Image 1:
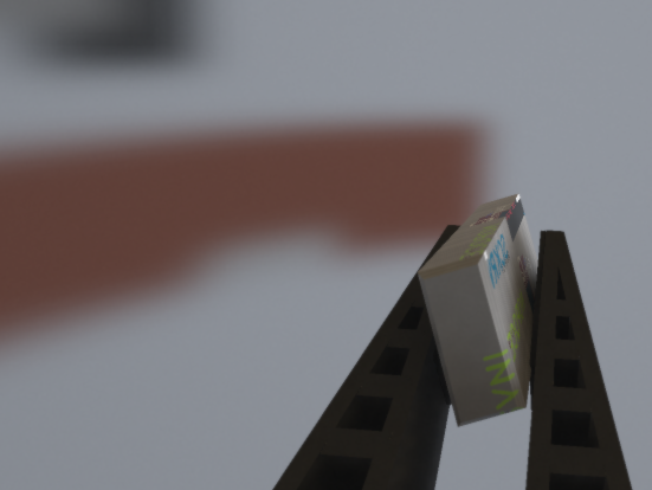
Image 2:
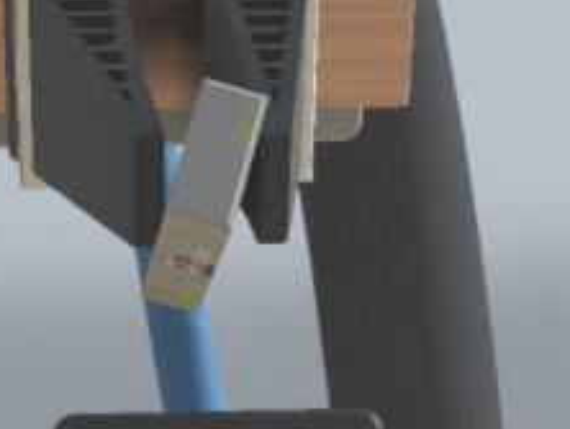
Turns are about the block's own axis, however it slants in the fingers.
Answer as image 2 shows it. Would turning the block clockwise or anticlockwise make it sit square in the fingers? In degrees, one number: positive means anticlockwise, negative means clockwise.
19
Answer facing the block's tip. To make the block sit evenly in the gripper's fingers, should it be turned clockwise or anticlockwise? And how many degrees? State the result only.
anticlockwise, 19°
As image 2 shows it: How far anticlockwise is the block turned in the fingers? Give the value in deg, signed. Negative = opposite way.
-19
